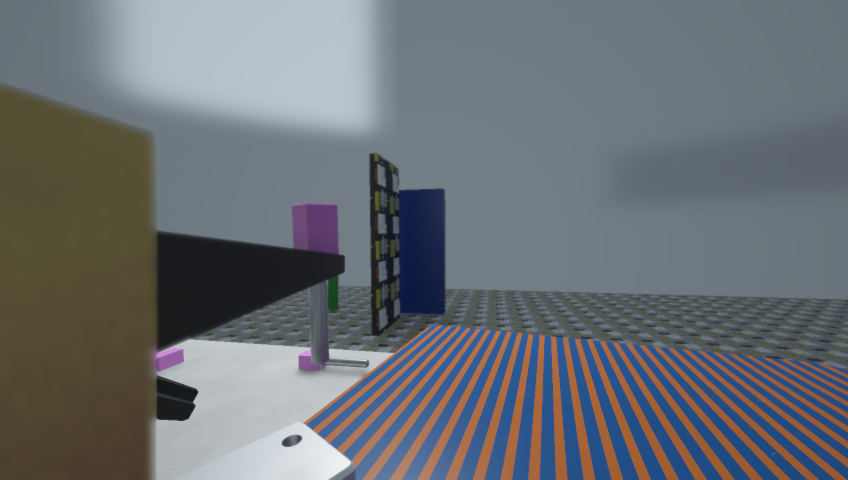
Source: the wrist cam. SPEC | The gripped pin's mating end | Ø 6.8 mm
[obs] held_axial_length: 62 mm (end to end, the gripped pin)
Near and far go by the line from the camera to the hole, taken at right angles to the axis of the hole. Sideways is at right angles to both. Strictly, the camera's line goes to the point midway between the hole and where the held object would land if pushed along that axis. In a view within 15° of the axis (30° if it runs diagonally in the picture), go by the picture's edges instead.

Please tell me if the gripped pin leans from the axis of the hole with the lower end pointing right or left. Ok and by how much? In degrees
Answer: 1 degree right

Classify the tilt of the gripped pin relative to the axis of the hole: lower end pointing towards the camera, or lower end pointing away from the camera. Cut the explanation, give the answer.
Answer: away

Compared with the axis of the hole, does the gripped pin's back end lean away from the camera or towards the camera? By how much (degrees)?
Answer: 2 degrees towards
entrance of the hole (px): (291, 440)
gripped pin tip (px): (320, 362)
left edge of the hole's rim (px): (281, 443)
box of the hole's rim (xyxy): [281, 434, 302, 447]
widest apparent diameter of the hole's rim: 22 px
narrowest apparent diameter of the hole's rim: 11 px
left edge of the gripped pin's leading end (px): (314, 363)
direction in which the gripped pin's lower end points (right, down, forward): [0.01, 1.00, 0.07]
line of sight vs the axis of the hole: 59 degrees
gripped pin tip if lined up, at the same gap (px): (290, 366)
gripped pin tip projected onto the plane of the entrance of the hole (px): (321, 435)
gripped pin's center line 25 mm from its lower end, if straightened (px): (319, 299)
